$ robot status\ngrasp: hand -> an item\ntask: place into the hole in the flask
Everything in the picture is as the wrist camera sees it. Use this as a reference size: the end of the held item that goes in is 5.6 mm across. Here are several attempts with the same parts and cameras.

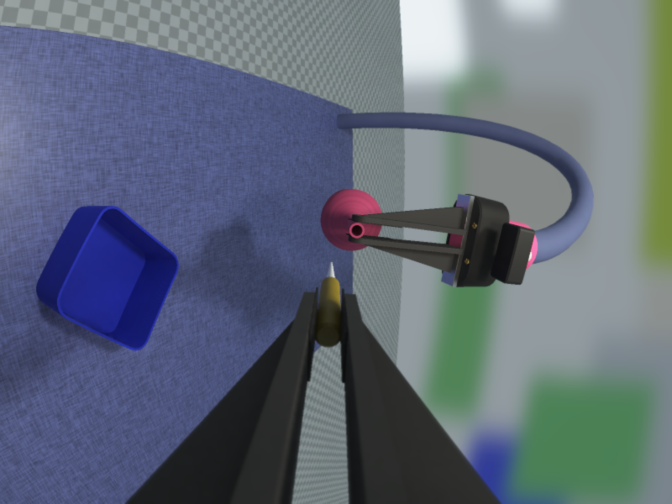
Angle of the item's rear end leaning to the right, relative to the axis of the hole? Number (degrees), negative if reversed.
0

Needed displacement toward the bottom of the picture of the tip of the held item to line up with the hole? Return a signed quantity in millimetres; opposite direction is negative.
-16.0

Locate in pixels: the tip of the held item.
[331, 262]

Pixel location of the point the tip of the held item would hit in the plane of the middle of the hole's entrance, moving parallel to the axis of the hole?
[331, 251]

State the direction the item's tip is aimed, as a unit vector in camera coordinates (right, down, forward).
[0.01, -0.18, 0.98]

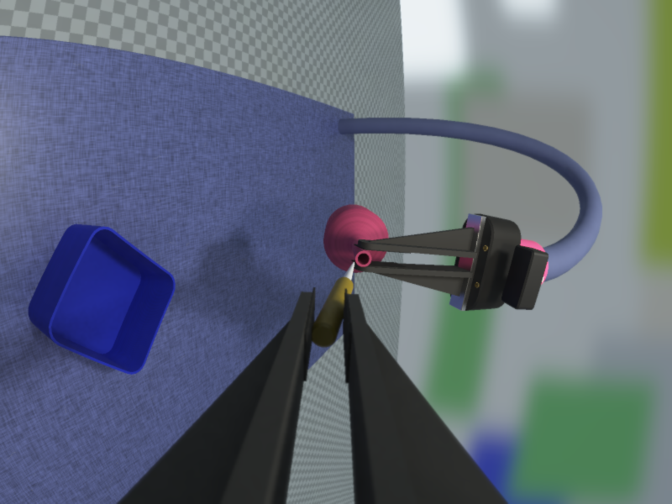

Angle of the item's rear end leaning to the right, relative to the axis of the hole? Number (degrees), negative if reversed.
-8

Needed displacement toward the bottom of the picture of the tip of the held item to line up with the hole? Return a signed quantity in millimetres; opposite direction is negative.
+1.4

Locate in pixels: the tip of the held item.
[353, 262]

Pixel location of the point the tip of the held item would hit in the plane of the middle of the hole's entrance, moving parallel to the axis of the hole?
[352, 256]

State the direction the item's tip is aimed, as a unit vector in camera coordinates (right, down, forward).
[0.15, -0.17, 0.97]

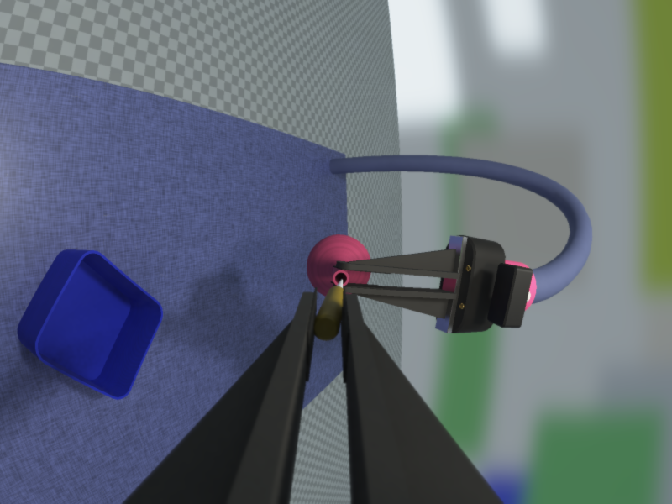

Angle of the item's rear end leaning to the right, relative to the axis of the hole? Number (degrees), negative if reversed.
-4

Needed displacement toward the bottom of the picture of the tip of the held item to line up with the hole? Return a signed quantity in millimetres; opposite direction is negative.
+1.4

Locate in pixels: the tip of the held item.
[341, 280]

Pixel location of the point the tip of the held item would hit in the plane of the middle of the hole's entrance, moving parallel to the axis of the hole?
[341, 276]

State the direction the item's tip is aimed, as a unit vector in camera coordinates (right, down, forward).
[0.08, -0.05, 1.00]

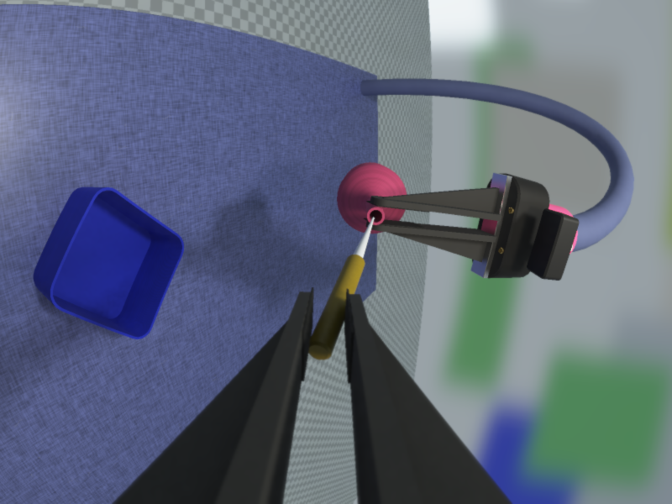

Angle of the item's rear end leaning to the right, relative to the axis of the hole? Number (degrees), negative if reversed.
-11

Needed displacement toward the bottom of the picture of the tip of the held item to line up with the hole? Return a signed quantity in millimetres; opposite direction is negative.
+0.3

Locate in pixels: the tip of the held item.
[373, 218]

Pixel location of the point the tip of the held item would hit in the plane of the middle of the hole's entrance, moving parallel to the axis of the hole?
[372, 215]

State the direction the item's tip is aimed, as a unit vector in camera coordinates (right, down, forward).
[0.26, -0.48, 0.84]

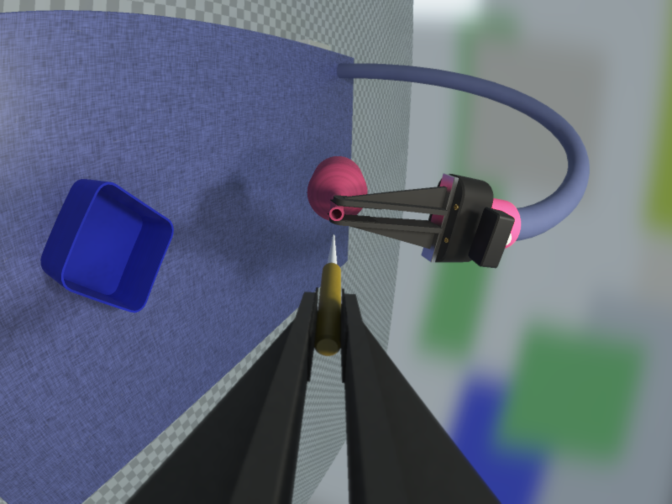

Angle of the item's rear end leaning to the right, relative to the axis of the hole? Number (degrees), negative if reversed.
0

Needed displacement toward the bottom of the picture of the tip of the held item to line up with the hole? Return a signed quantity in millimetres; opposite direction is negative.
+1.2

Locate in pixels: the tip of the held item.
[333, 235]

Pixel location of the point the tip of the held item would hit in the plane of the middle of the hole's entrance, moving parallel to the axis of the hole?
[334, 212]

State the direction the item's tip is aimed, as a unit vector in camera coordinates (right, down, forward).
[0.02, -0.36, 0.93]

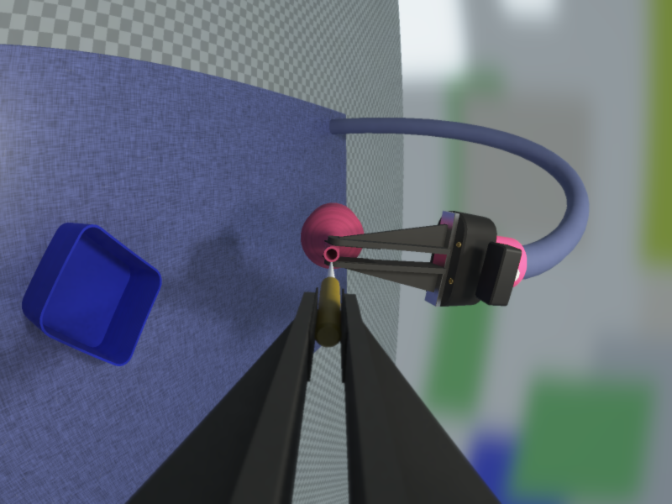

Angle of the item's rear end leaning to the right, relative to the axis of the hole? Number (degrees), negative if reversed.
0

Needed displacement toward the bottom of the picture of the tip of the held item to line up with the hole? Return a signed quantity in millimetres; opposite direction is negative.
0.0

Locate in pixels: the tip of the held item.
[331, 262]

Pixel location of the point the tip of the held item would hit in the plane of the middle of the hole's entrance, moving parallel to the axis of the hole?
[331, 254]

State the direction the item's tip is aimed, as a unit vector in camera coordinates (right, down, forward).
[0.01, -0.18, 0.98]

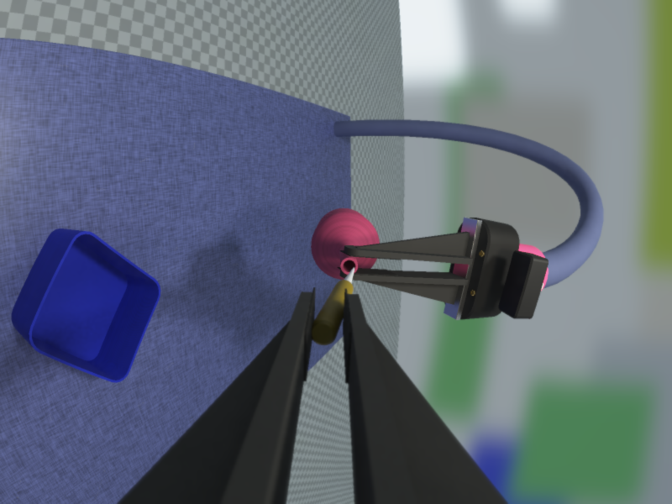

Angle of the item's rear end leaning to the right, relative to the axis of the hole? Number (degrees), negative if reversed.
-8

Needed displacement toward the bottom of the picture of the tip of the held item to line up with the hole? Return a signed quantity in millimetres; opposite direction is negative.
-0.6

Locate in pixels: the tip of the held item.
[353, 268]

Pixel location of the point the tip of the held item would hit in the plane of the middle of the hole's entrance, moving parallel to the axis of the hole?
[353, 267]

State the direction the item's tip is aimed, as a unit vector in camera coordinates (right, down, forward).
[0.15, -0.14, 0.98]

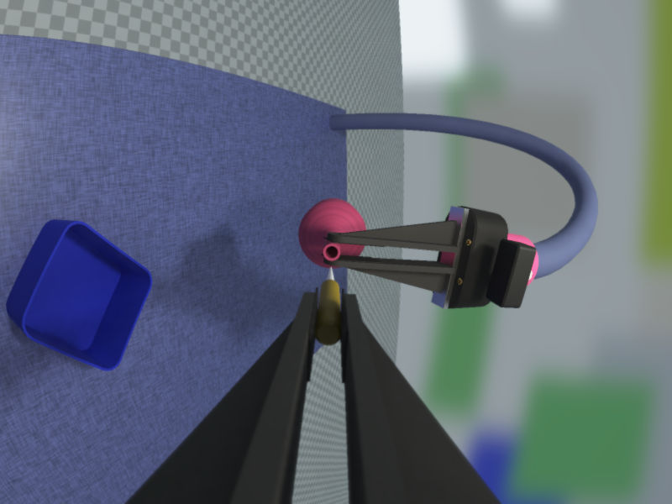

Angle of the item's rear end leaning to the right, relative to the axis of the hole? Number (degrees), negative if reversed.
0

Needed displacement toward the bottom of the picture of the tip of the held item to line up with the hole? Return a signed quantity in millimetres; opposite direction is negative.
-8.9

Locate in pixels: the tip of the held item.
[330, 267]

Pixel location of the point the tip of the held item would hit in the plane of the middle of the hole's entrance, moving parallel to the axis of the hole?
[330, 265]

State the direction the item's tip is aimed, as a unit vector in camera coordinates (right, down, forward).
[0.01, -0.14, 0.99]
